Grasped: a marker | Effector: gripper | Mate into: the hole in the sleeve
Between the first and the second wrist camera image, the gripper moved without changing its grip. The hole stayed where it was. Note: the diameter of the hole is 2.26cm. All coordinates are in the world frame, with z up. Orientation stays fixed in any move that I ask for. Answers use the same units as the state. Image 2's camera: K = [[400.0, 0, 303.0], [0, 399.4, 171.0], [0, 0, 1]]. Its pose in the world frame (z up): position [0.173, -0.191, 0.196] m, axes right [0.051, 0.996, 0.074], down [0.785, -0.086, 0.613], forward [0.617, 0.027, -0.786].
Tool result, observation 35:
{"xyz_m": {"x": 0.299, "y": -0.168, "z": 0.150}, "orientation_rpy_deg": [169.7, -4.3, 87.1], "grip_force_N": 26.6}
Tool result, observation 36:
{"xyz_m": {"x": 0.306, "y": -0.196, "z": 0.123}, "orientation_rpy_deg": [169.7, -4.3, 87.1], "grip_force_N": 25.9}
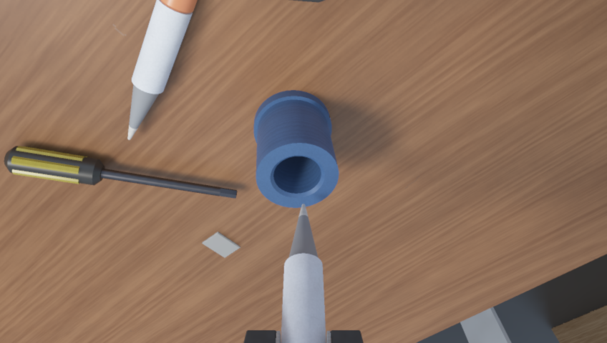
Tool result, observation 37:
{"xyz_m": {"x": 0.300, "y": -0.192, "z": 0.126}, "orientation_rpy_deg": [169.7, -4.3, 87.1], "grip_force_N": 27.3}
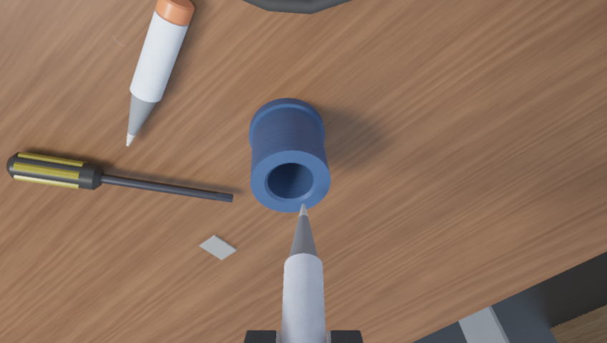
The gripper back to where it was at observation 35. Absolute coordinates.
{"x": 0.299, "y": -0.168, "z": 0.150}
